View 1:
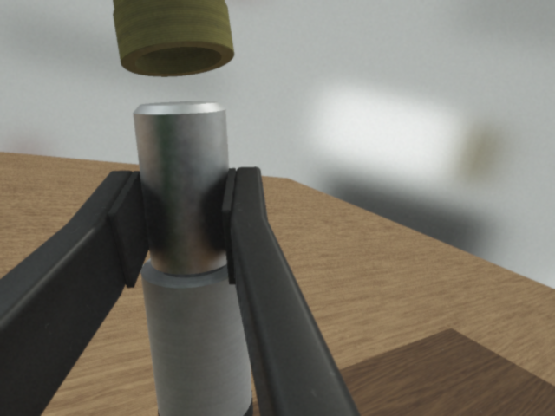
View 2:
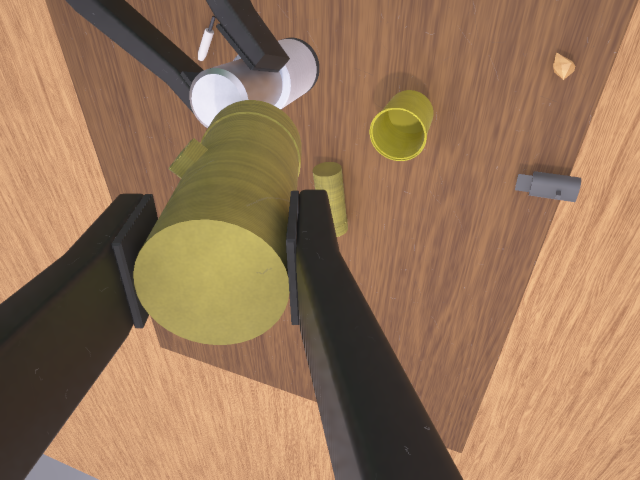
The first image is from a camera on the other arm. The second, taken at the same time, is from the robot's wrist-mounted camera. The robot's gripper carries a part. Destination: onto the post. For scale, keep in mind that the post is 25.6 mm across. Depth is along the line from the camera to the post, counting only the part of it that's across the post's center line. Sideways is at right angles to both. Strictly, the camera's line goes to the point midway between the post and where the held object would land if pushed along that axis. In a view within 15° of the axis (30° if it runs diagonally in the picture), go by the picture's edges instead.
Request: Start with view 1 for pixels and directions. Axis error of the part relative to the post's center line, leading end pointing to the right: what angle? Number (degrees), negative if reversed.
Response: 3.8
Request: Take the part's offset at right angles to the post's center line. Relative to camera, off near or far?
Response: Far
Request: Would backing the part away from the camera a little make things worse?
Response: Yes
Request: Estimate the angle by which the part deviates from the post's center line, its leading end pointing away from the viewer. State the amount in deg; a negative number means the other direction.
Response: -14.3
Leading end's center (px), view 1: (179, 61)
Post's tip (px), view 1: (179, 103)
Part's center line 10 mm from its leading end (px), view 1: (174, 30)
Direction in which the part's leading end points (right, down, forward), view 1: [0.14, 0.99, 0.06]
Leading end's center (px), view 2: (254, 147)
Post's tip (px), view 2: (216, 102)
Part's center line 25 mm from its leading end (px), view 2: (246, 173)
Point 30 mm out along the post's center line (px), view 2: (180, 118)
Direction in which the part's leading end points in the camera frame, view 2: [-0.01, -0.52, 0.86]
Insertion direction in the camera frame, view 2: [0.24, -0.43, 0.87]
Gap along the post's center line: 12.1 mm
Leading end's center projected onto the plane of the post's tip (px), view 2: (264, 139)
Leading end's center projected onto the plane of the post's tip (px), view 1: (182, 99)
